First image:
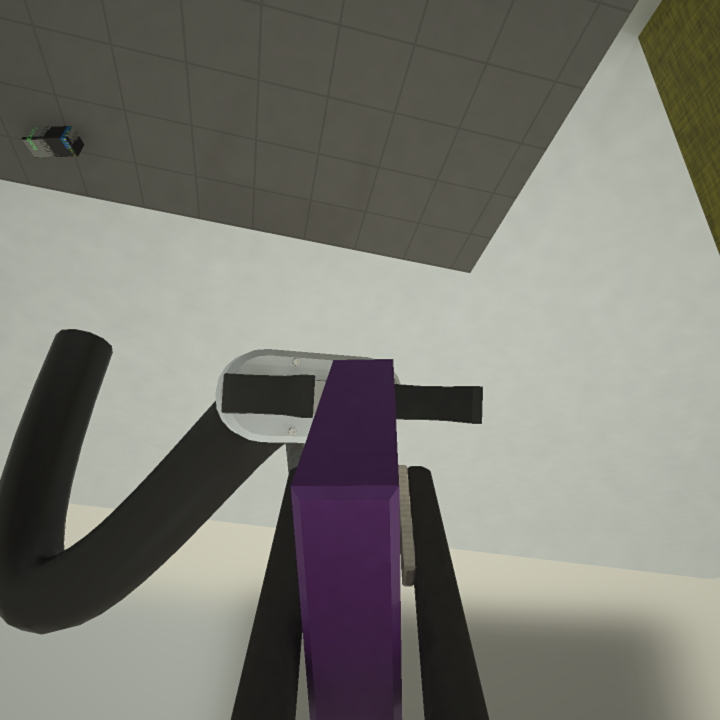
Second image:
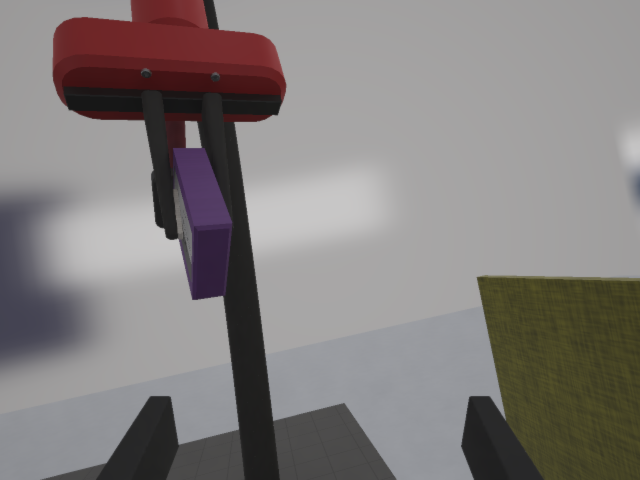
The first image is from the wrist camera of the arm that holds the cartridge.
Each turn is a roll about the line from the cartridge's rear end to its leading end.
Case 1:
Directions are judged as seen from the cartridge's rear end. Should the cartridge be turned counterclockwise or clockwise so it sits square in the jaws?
clockwise
